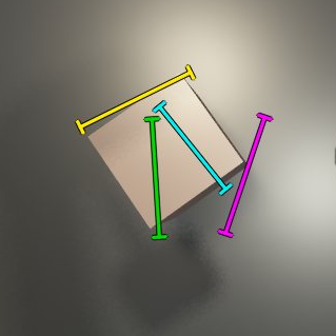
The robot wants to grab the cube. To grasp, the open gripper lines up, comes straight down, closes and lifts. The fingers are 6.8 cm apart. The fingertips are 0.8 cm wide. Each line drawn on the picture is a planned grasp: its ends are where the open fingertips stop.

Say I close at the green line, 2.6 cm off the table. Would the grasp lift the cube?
No
